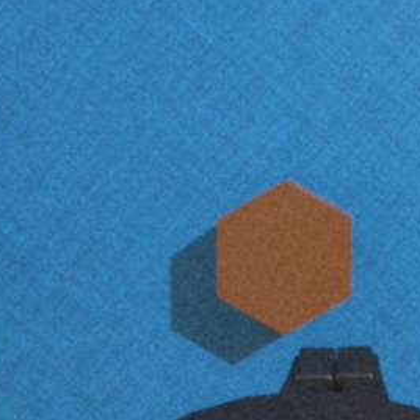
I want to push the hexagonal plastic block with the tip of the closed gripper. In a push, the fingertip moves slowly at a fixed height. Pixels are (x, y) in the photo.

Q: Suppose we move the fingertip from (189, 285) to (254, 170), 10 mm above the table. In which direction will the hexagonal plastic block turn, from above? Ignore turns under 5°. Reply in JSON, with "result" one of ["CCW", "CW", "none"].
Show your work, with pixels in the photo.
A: In the photo, it goes mostly up.
The center of mass is at (287, 253).
The push's line passes left of the center of mass.
Pushing up, left of the center of mass, turns it clockwise.
Answer: {"result": "CW"}
